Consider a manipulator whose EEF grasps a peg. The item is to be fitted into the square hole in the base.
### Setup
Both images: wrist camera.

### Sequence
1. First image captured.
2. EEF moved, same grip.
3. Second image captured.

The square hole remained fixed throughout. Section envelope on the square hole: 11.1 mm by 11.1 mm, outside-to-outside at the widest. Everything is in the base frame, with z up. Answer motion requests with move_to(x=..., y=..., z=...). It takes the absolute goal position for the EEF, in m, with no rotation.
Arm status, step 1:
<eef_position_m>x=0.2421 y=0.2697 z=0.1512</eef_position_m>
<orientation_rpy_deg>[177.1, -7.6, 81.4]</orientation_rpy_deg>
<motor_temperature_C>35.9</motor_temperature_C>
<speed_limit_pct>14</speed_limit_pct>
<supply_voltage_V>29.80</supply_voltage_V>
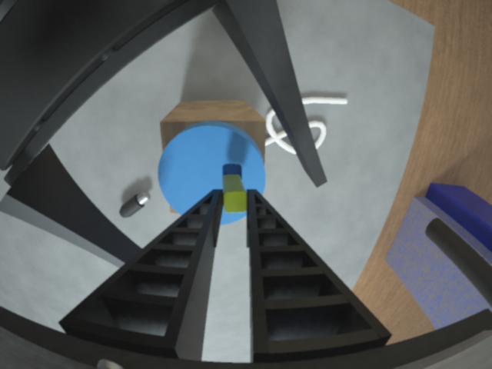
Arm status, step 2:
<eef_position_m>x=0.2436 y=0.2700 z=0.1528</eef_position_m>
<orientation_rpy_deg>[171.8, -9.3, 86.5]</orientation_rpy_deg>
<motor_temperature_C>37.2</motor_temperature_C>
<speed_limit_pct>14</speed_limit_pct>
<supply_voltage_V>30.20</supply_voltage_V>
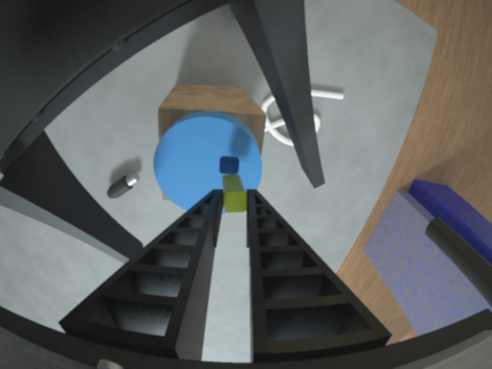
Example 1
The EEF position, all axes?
x=0.2436 y=0.2700 z=0.1528
